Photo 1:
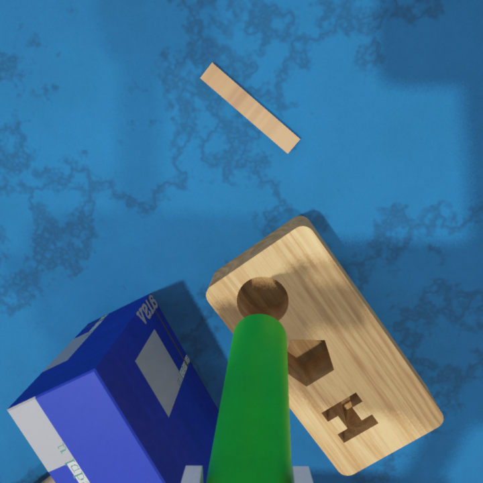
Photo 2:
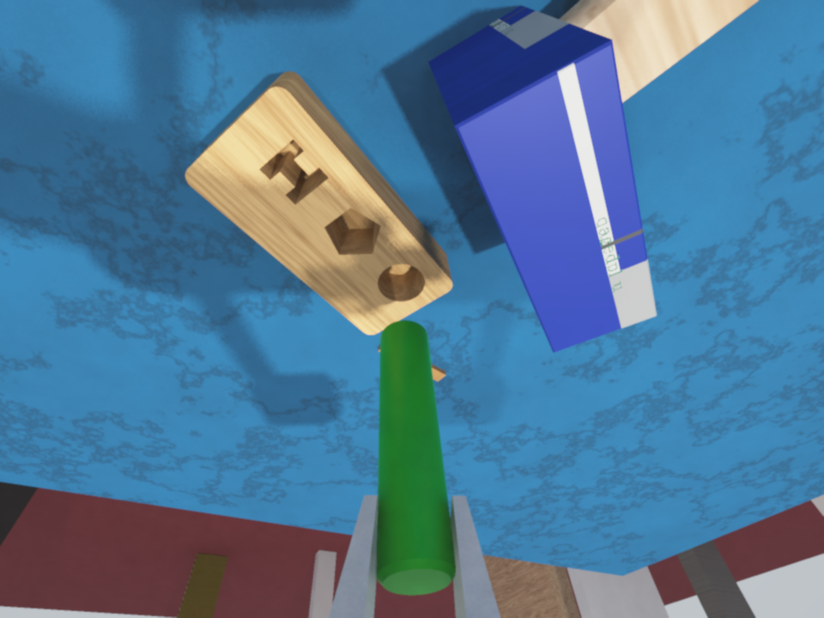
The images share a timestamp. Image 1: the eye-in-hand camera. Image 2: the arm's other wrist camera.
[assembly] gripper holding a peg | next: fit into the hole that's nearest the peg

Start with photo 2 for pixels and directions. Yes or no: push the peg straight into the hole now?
No. Swing the peg's tail end 3 deg away from the camera, pivoting on its tip. Then slide it straight in.
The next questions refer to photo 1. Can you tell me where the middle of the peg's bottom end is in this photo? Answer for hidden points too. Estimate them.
[259, 336]
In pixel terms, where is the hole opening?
[262, 301]
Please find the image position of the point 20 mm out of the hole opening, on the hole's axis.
[260, 321]
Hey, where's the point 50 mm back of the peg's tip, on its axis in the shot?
[252, 437]
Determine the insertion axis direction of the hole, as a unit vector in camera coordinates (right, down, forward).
[0.07, -0.23, 0.97]
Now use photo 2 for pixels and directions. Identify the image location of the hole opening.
[401, 283]
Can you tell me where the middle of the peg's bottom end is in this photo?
[404, 336]
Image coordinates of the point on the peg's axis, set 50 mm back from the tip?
[410, 456]
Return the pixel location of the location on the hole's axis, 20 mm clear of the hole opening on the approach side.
[402, 314]
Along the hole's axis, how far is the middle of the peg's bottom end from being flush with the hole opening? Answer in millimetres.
32.4 mm
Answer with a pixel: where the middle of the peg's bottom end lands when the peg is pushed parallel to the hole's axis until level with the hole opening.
[401, 283]
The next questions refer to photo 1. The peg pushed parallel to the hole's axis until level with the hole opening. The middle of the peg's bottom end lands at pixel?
[262, 301]
